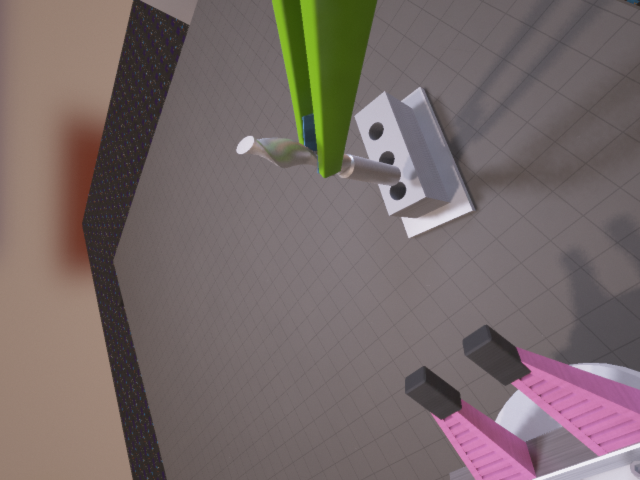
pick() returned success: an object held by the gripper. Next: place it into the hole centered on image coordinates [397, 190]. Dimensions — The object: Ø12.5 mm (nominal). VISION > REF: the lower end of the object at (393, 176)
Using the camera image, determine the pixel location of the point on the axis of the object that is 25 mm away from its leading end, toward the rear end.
(369, 171)
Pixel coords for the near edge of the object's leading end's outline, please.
(399, 177)
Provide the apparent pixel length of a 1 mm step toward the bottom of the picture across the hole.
1.5
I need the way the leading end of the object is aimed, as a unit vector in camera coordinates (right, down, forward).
[0.70, -0.03, 0.72]
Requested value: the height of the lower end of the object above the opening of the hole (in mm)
17.7
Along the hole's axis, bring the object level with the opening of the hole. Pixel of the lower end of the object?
(407, 180)
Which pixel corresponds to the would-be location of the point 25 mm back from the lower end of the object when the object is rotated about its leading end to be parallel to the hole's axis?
(370, 169)
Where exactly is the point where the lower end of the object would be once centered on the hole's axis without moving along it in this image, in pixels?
(383, 187)
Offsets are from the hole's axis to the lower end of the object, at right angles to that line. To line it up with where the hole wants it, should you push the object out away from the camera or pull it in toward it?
Push out
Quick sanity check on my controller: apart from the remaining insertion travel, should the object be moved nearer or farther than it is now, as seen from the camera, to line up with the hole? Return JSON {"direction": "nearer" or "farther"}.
{"direction": "farther"}
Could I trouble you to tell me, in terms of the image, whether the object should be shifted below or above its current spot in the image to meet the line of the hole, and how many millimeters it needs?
Below, 8.4 mm
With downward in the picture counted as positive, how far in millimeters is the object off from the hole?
-8.4 mm
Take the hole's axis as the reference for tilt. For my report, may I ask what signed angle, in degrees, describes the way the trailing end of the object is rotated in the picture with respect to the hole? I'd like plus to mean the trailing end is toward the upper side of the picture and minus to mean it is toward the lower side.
-2°
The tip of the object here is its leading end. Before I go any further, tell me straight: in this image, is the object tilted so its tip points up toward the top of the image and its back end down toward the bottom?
Yes
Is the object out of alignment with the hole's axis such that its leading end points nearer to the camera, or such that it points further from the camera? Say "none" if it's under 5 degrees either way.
none
